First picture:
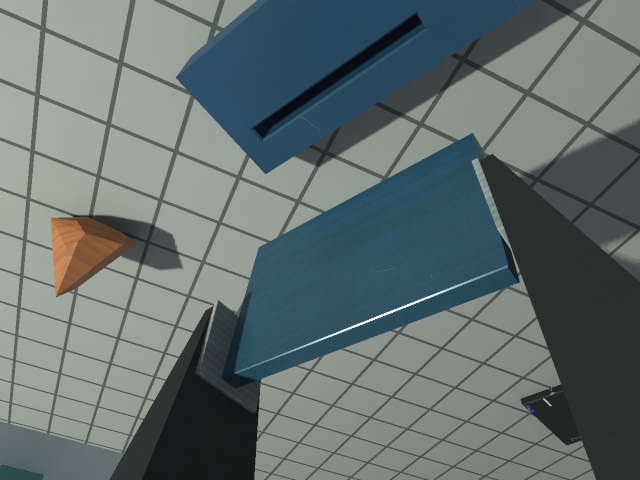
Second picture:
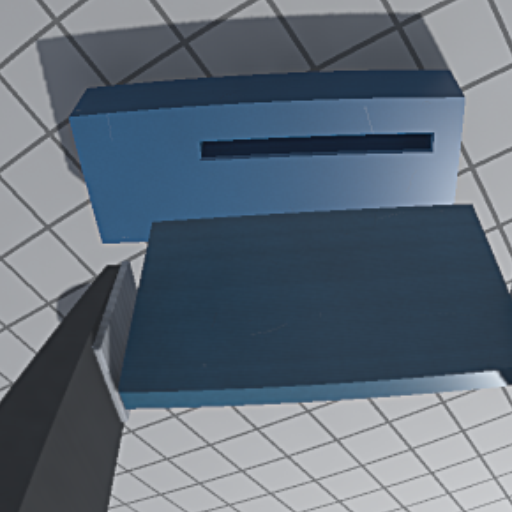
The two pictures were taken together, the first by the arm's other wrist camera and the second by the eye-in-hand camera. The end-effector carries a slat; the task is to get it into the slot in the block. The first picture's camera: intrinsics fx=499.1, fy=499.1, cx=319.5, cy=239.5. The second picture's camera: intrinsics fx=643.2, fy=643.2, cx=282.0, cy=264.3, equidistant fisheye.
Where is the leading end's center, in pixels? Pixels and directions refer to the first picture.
[358, 202]
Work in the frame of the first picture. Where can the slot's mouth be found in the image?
[332, 83]
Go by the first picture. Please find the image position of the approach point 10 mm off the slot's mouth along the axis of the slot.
[331, 98]
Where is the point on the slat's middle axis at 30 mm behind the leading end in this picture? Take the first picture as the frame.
[351, 304]
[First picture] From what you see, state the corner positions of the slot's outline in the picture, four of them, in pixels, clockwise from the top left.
[253, 129], [417, 14], [425, 29], [262, 140]
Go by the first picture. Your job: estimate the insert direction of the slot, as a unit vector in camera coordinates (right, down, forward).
[0.06, -0.64, 0.76]
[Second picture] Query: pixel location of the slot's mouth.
[316, 145]
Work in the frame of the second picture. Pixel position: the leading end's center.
[313, 220]
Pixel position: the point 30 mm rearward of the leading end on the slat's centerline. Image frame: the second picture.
[327, 351]
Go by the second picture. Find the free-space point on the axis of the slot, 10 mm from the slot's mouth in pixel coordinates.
[317, 167]
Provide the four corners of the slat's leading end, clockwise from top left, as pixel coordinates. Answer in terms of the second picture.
[152, 221], [471, 202], [469, 220], [156, 239]
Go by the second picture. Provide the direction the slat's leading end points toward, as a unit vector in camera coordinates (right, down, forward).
[-0.02, -0.65, 0.76]
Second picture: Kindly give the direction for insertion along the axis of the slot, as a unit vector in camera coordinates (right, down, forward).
[0.01, -0.64, 0.77]
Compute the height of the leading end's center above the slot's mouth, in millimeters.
45 mm
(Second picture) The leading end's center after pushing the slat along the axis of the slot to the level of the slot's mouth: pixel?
[308, 104]
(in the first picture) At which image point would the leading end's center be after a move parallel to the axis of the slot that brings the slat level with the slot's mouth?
[359, 110]
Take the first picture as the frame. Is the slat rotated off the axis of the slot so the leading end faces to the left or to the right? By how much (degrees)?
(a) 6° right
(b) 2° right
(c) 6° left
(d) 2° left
b
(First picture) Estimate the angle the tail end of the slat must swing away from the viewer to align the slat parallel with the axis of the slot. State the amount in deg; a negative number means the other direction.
-1
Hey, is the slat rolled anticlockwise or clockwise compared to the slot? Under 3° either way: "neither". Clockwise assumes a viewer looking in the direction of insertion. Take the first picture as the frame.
neither
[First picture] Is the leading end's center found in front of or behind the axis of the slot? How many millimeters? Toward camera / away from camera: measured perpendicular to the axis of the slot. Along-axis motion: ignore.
Behind, 8 mm
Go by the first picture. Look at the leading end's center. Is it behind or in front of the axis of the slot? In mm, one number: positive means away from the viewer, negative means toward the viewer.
8
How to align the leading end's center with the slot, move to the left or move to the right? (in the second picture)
Right
